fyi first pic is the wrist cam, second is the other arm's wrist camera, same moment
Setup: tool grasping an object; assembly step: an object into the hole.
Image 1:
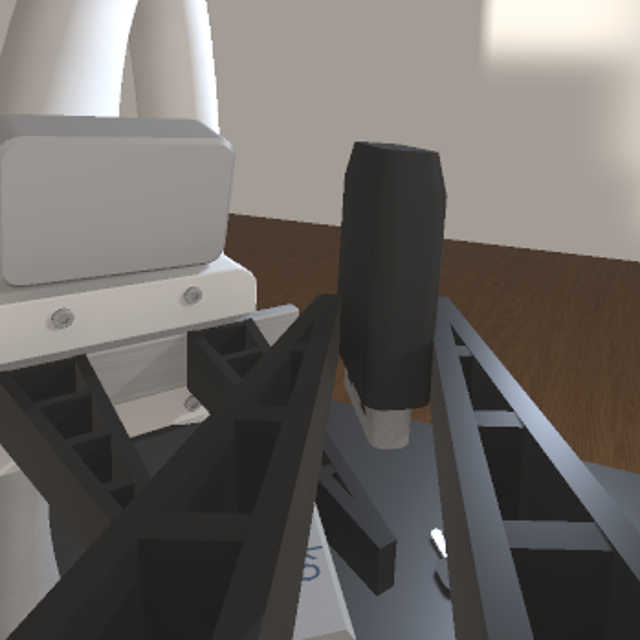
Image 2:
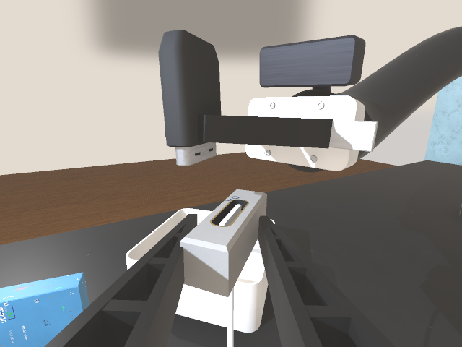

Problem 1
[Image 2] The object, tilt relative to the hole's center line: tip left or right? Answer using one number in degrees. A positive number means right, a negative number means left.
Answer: 2

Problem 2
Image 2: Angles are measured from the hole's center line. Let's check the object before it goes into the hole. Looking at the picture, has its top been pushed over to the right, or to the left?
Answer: Left

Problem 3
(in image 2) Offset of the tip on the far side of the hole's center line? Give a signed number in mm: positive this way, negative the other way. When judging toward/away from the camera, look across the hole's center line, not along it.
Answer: 10.2

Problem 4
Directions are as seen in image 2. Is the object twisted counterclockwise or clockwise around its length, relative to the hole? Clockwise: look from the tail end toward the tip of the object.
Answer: clockwise

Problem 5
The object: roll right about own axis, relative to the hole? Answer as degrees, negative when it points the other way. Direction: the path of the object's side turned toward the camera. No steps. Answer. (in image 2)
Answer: -3

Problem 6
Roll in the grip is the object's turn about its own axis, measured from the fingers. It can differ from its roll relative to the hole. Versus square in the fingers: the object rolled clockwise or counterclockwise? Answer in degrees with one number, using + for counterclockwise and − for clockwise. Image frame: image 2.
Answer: 15
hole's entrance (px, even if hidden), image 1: (272, 513)
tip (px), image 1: (373, 411)
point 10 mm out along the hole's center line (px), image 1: (273, 456)
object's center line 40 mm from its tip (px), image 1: (391, 167)
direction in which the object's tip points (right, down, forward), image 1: [-0.07, 0.99, 0.11]
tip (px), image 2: (198, 159)
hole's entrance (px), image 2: (231, 211)
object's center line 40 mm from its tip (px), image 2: (191, 50)
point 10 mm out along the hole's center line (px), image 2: (231, 186)
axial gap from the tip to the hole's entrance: 18.0 mm
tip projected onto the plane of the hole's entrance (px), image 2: (199, 201)
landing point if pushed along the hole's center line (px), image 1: (369, 513)
